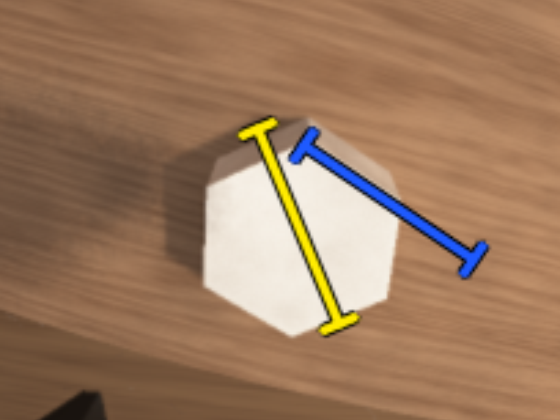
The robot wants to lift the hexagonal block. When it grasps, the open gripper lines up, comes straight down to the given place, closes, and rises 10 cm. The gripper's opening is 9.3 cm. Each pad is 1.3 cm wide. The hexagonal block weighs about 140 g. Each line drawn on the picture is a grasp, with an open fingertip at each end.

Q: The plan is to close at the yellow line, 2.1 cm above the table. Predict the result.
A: It's held firmly, and lifts cleanly.
